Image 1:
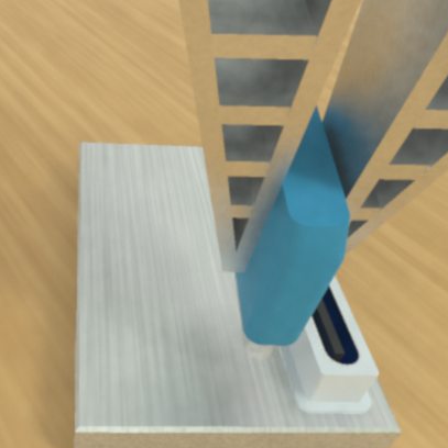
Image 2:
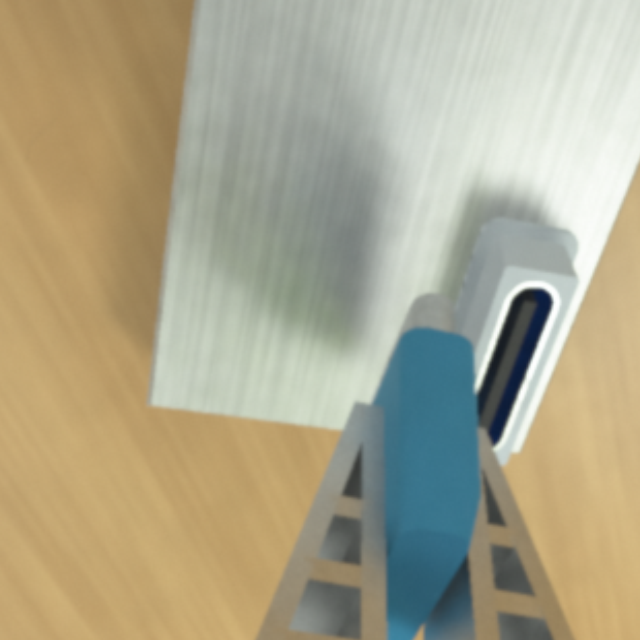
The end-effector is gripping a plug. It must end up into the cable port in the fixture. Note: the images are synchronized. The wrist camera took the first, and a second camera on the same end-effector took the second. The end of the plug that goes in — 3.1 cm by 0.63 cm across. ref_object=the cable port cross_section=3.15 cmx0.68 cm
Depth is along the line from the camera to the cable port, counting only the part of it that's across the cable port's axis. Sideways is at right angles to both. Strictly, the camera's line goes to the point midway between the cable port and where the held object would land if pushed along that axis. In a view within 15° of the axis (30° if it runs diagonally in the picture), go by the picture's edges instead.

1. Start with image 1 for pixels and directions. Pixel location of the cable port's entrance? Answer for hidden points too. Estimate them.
[322, 304]
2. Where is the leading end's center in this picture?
[251, 292]
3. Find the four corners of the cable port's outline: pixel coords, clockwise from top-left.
[287, 254], [316, 254], [363, 364], [329, 363]
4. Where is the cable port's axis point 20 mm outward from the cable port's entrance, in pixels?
[355, 233]
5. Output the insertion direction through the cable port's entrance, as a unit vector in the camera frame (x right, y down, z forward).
[-0.07, 0.73, 0.68]
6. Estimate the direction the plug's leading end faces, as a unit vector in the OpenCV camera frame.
[-0.01, 0.60, 0.80]
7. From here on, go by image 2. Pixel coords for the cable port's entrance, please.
[505, 373]
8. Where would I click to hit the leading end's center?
[405, 369]
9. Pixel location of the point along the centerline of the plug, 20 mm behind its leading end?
[404, 476]
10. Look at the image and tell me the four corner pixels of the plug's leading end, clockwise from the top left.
[416, 288], [460, 299], [396, 438], [357, 430]
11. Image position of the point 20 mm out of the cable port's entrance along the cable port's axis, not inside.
[530, 460]
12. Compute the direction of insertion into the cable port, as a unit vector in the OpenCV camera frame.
[-0.11, -0.65, 0.75]
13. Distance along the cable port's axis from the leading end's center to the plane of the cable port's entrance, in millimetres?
3.0 mm
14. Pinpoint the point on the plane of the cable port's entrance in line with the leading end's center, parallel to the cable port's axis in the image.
[403, 357]
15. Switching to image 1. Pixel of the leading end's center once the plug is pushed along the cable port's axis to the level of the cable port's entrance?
[248, 302]
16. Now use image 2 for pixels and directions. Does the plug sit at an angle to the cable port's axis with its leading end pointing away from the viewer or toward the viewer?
toward
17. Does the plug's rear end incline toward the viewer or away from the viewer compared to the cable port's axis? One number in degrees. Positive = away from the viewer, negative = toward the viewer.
8
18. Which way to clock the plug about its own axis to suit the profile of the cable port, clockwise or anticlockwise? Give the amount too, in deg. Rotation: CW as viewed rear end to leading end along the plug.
3° anticlockwise
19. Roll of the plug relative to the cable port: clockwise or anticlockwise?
clockwise
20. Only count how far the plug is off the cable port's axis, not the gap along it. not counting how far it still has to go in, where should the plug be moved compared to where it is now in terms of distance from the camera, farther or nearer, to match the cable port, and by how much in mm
farther, 7.3 mm
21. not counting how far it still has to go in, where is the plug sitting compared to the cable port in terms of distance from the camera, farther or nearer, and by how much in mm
nearer, 7.3 mm
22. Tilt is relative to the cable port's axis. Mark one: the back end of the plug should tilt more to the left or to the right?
right
